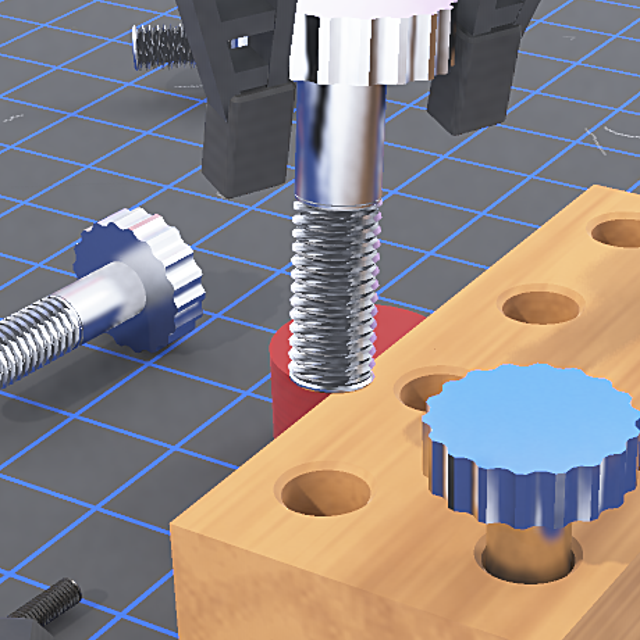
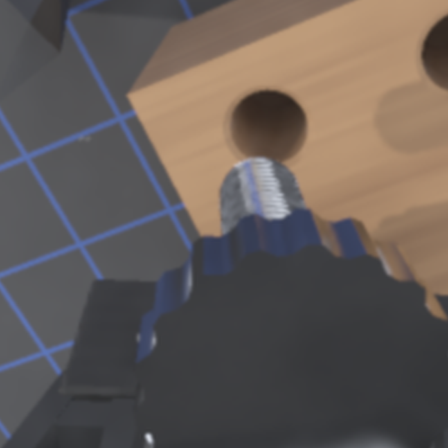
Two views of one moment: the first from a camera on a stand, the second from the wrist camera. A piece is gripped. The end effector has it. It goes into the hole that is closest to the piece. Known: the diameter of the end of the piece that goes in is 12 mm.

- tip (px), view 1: x=331, y=378
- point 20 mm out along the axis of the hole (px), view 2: x=261, y=178
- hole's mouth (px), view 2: x=268, y=129
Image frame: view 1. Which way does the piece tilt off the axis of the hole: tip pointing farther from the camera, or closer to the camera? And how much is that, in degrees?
8.2° closer
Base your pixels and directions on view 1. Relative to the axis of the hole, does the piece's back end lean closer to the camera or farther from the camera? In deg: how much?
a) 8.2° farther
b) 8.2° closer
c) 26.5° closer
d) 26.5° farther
a
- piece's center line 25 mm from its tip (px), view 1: x=337, y=204
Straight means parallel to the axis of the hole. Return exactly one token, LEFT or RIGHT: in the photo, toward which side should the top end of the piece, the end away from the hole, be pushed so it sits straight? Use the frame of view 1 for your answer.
LEFT
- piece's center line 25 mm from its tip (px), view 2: x=273, y=265
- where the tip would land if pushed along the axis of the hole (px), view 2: x=266, y=146
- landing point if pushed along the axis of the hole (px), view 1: x=335, y=497
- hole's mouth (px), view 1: x=325, y=487
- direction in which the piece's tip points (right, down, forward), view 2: [-0.12, -0.41, 0.90]
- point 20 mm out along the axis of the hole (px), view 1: x=321, y=366
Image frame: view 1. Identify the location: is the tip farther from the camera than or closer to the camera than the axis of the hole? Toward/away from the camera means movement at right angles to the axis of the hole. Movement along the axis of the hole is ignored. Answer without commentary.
closer
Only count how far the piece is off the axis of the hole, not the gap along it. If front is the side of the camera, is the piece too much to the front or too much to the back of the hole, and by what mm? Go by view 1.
Too much to the front, 2.6 mm.
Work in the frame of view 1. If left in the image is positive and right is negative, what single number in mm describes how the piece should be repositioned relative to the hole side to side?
+1.3 mm
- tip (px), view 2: x=259, y=194
